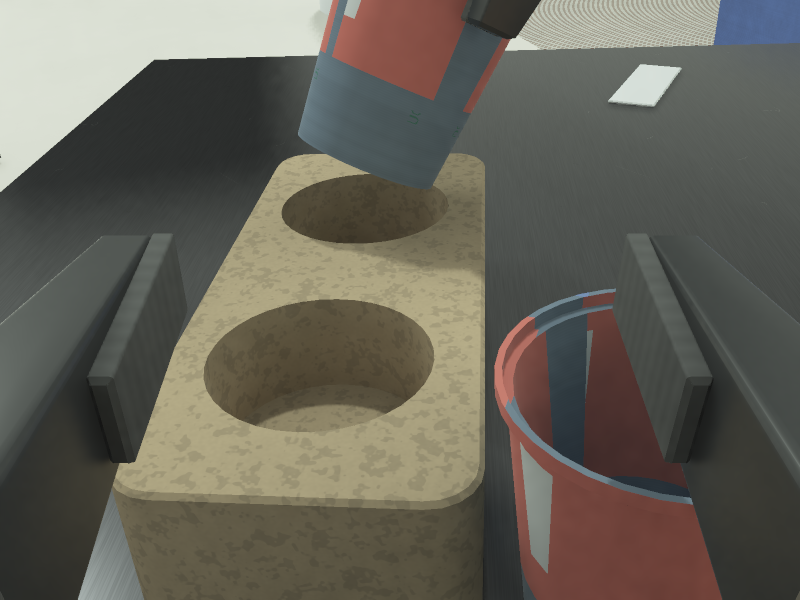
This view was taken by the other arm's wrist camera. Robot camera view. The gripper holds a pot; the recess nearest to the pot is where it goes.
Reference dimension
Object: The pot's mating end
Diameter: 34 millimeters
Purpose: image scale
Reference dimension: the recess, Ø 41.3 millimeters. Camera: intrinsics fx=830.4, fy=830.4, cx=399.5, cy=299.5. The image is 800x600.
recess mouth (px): x=364, y=205
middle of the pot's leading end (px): x=365, y=159
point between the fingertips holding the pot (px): x=423, y=8
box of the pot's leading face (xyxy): [298, 131, 430, 189]
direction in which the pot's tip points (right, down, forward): [-0.38, 0.88, 0.28]
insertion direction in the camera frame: [0.04, 0.86, 0.51]
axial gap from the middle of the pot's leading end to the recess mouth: 12.8 mm
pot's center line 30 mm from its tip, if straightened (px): x=357, y=30
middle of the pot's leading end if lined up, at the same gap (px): x=361, y=156
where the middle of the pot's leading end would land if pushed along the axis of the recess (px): x=368, y=209
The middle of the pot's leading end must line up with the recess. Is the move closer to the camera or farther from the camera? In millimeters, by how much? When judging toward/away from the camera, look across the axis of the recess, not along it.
farther, 2.1 mm
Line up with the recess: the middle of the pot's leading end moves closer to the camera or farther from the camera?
farther
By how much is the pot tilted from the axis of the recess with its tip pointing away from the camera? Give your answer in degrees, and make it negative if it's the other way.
-12
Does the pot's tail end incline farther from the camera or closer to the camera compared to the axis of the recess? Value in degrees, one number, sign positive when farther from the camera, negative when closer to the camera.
12
